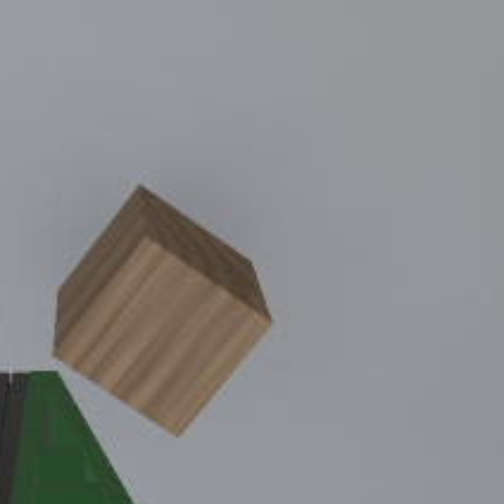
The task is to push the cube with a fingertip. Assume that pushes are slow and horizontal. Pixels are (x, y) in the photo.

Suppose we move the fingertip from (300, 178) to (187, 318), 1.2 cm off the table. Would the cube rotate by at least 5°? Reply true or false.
true
